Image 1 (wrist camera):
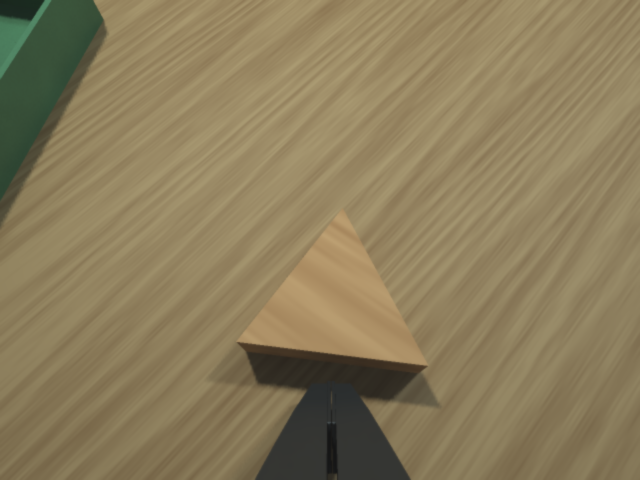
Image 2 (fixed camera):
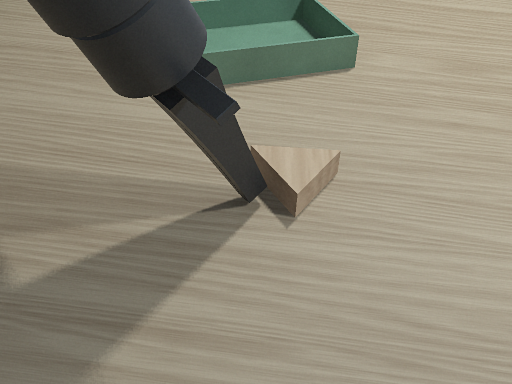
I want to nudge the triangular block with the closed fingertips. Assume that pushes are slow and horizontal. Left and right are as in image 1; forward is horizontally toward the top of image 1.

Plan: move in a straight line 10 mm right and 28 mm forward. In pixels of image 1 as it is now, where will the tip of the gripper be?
[357, 320]

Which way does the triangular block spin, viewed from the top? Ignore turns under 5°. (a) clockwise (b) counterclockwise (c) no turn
b
